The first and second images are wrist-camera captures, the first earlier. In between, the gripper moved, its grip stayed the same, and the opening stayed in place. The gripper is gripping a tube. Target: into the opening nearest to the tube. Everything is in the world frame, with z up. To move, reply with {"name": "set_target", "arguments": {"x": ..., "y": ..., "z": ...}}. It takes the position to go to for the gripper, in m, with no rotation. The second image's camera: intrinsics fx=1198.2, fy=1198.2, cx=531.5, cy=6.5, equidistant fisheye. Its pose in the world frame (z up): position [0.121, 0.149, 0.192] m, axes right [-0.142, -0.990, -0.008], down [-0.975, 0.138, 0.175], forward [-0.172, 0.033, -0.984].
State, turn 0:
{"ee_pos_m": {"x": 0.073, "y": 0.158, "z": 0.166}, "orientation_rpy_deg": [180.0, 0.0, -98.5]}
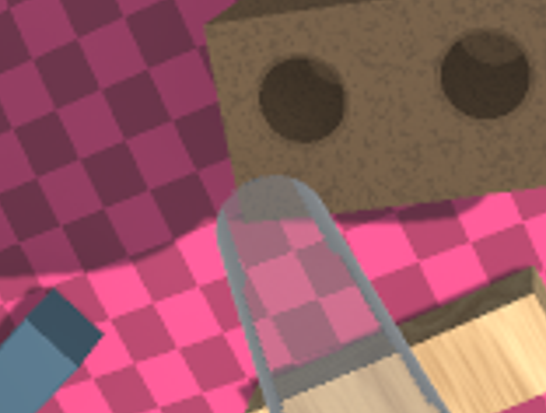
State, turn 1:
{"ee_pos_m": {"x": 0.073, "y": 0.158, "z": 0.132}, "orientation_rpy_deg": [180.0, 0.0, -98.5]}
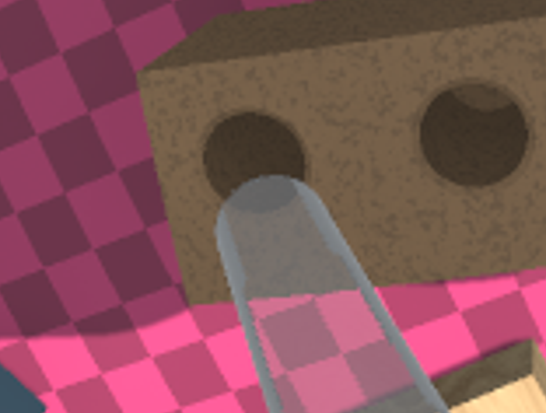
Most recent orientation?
[180.0, 0.0, -98.5]

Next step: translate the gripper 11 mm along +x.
{"name": "set_target", "arguments": {"x": 0.084, "y": 0.158, "z": 0.132}}
